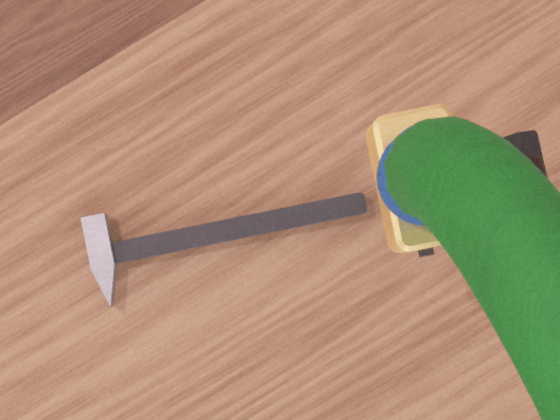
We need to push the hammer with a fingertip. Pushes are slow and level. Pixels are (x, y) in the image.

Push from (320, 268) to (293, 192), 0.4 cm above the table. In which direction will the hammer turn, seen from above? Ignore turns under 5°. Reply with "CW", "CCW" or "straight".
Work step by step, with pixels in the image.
In the image, it goes mostly up.
The center of mass is at (122, 248).
The push's line passes right of the center of mass.
Pushing up, right of the center of mass, turns it counterclockwise.
Answer: CCW
